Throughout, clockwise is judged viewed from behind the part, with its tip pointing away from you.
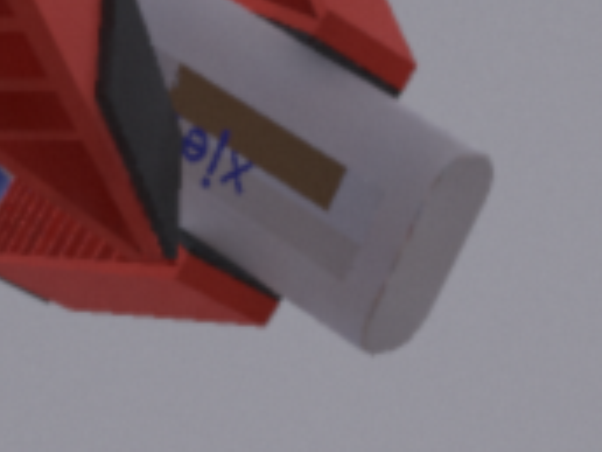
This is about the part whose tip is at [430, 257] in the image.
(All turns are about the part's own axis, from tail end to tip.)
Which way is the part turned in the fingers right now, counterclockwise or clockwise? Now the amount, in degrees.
13° clockwise
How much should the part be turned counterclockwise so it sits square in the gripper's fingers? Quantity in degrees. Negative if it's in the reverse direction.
+13
